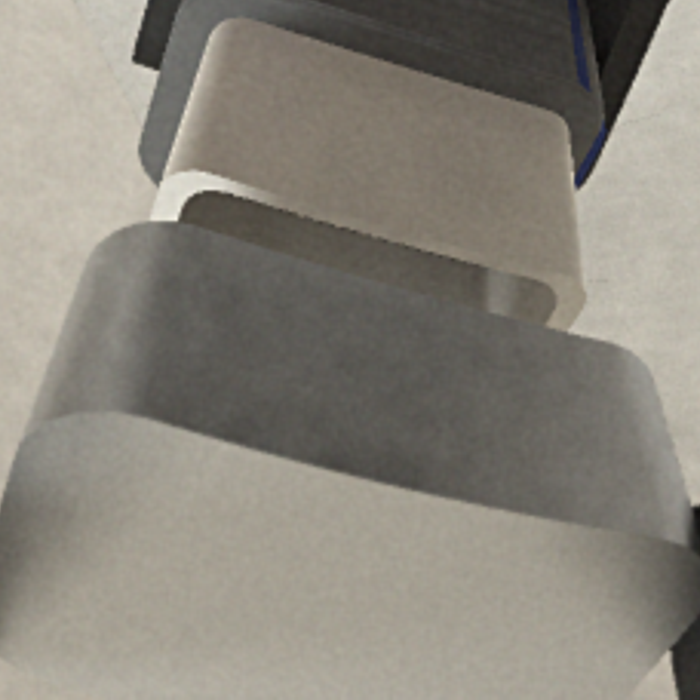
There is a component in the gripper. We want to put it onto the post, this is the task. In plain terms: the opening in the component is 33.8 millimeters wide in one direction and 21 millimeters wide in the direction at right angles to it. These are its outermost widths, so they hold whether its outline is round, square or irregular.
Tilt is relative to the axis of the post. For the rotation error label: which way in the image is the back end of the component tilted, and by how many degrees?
Right, 3°
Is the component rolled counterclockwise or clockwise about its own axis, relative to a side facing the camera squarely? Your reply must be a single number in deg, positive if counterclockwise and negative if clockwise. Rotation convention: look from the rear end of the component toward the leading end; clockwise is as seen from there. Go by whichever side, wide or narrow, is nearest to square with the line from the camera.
-18
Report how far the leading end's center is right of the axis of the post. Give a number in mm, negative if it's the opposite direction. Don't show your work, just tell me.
0.5
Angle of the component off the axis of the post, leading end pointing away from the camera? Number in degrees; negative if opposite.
9
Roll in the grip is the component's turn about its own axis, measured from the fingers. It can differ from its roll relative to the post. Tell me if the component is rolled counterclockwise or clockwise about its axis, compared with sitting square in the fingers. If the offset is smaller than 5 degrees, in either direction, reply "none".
Clockwise
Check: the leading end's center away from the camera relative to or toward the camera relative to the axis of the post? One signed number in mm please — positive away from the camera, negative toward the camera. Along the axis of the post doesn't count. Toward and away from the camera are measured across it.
-3.1
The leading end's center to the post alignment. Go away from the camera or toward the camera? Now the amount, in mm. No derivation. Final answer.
Away, 3.1 mm
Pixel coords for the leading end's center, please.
(339, 429)
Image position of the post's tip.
(346, 315)
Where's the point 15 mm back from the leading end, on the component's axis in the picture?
(332, 599)
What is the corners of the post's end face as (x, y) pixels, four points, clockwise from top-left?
(168, 160), (599, 283), (496, 436), (114, 333)
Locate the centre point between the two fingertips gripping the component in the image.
(335, 544)
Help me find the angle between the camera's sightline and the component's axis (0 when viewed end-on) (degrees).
43 degrees
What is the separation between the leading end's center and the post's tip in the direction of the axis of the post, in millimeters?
13.5 mm
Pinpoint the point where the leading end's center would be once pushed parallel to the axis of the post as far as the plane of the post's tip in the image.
(356, 289)
